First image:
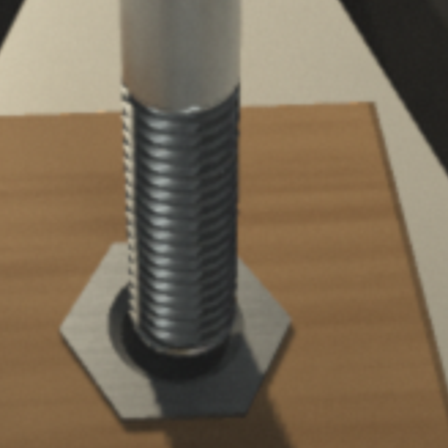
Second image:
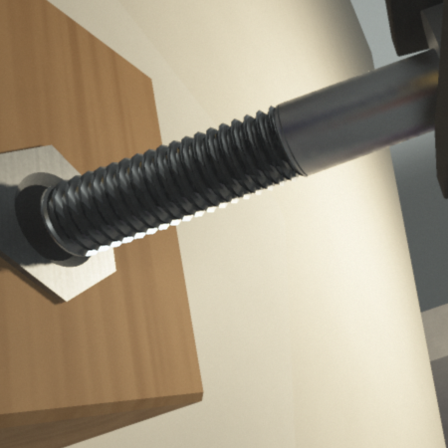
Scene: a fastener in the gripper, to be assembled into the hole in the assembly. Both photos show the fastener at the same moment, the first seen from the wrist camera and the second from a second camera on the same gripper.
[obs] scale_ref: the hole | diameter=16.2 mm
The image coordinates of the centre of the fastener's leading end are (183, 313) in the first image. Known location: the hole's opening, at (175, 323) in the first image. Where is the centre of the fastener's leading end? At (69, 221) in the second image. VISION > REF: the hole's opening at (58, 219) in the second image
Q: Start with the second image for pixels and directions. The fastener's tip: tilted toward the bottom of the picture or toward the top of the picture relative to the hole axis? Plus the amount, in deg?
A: Down, 0.5°

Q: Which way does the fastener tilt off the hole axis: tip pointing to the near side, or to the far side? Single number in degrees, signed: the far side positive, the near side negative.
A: -2.4

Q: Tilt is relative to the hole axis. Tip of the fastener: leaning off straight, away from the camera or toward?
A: Toward
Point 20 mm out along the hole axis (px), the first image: (178, 233)
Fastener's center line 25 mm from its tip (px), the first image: (182, 193)
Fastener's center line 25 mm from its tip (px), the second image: (187, 178)
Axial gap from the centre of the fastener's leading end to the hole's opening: 2 mm
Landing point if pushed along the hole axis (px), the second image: (59, 224)
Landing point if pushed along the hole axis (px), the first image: (183, 323)

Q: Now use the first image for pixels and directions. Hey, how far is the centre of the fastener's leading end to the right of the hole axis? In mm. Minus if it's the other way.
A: 1

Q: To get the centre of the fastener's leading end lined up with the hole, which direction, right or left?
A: Left
